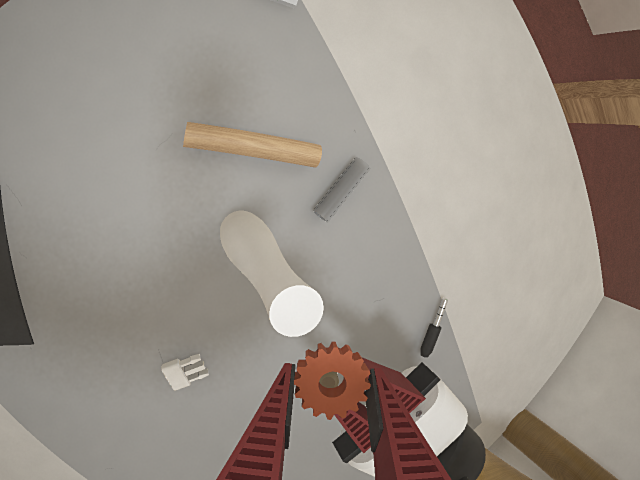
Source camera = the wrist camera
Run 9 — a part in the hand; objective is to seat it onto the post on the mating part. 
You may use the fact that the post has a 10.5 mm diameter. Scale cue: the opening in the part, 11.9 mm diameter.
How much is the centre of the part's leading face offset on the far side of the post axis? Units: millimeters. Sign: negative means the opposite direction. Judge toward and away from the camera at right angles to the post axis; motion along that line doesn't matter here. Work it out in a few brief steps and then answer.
Leading end at (330, 376), post at (328, 383)
Gap along the axis ≈ 6.5 mm
Pushed straight on, it lands at (330, 372)
Its miss has a component of 10.4 px nearer to the camera
Scale that way ≈ 1.95 px/mm
Offset = 10.4 / 1.95 = 5.3 mm
Answer: -5.3
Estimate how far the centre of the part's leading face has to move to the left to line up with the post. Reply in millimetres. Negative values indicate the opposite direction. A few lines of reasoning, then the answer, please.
Leading end at (330, 376), post at (328, 383)
Gap along the axis ≈ 6.5 mm
Pushed straight on, it lands at (330, 372)
Its miss has a component of 3.6 px to the right
Scale that way ≈ 2.1 px/mm
Offset = 3.6 / 2.1 = 1.7 mm
Answer: 1.7
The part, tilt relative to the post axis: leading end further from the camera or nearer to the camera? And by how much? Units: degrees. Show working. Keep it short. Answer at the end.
If it were straight, the part would be seen about 18° from end-on
It's seen about 18° from end-on
Its back end leans 18 - 18 = 0°
Answer: 0 degrees
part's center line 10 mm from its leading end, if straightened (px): (332, 382)
